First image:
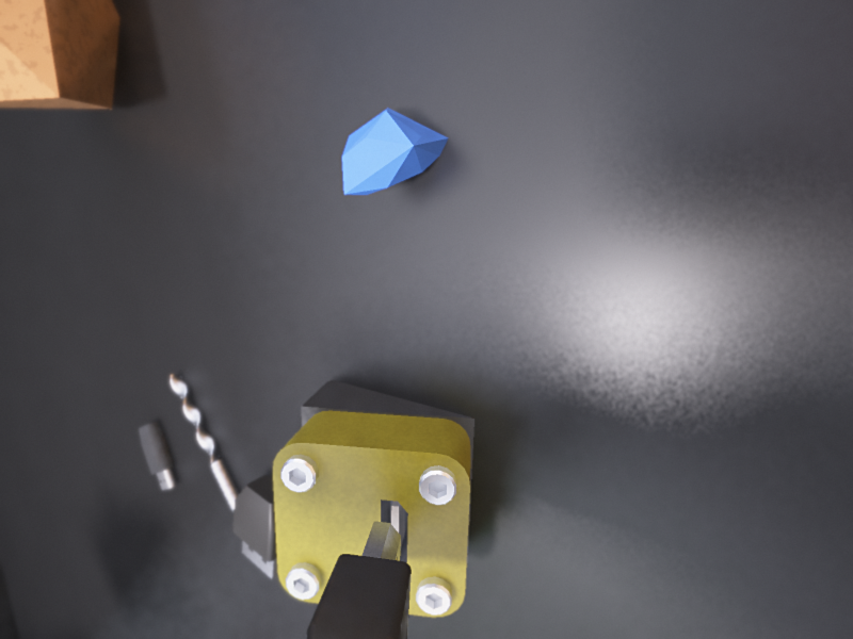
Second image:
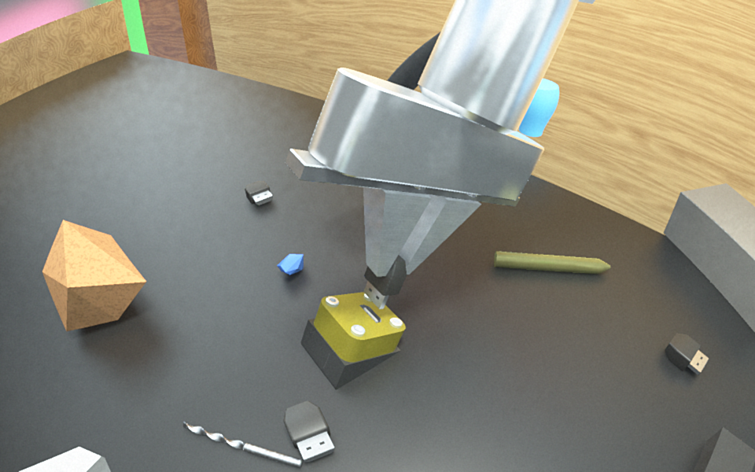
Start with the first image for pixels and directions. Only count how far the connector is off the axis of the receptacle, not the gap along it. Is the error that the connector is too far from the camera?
No

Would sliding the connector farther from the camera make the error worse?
No

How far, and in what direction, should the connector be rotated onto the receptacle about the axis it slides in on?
2 degrees counterclockwise
